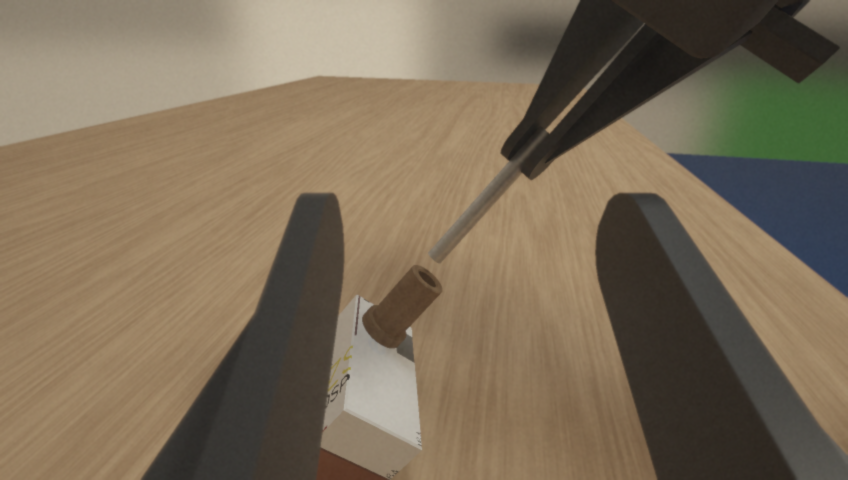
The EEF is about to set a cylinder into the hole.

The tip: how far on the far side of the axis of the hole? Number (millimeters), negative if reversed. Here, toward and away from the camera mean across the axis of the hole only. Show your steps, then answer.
Tip at (434, 257), hole at (428, 278)
Gap along the axis ≈ 6.3 mm
Pushed straight in, it lands at (424, 268)
Its miss has a component of 5.0 px to the far side
Scale that way ≈ 0.82 px/mm
Offset = 5.0 / 0.82 = 6.1 mm
Answer: 6.1
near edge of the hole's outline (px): (425, 281)
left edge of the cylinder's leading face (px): (428, 252)
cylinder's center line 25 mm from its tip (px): (474, 213)
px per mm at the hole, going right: 2.5
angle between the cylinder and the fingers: 0°
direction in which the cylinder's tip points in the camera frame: [-0.63, 0.72, 0.29]
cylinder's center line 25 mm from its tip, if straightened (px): (474, 213)
